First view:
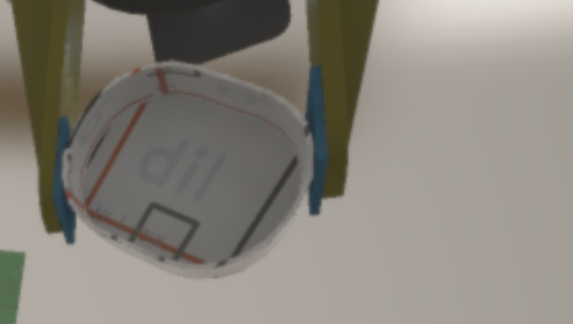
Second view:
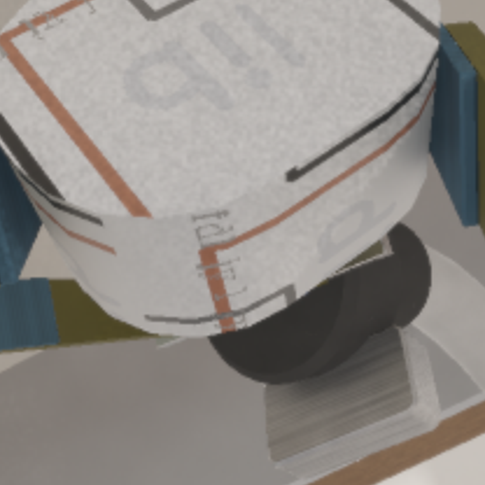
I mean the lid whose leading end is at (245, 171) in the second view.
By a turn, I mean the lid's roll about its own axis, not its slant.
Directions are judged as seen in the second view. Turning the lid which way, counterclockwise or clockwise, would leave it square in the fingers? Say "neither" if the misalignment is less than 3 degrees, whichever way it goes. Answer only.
Clockwise

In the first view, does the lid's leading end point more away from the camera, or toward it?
Toward

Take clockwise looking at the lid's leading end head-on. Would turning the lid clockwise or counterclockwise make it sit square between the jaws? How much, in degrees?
Counterclockwise, 32 degrees

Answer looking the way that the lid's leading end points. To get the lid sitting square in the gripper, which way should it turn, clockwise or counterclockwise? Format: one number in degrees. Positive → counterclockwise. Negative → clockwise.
-32

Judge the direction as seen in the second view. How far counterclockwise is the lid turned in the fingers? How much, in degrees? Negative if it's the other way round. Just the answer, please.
32
